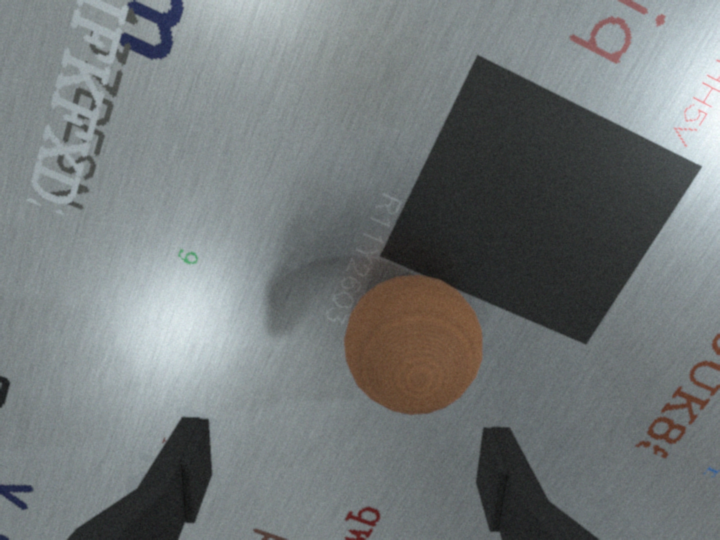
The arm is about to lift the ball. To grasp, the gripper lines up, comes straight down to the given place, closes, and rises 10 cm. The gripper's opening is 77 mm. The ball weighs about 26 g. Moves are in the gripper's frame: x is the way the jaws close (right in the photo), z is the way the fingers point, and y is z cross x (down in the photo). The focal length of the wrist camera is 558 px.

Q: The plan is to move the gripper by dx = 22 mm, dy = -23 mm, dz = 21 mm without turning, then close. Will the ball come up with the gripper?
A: Yes

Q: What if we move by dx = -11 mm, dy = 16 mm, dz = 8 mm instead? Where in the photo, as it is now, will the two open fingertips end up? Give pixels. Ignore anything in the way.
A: (183, 471) and (431, 478)
